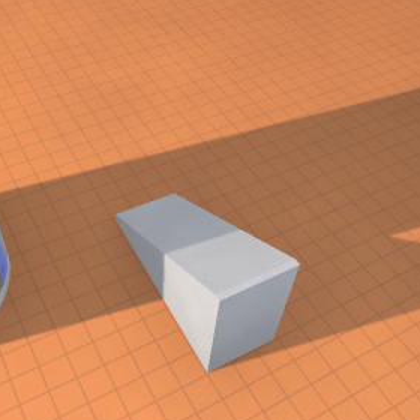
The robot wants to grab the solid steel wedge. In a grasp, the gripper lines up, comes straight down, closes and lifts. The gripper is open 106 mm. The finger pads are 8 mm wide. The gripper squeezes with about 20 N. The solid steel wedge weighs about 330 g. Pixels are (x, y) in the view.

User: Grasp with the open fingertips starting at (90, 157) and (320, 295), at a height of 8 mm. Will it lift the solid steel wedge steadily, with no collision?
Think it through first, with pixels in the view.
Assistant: Way in: clear.
The fingers overlap it by 14 mm from their tips.
They meet a corner or a slope.
That's too steep for friction to hold.
Answer: No
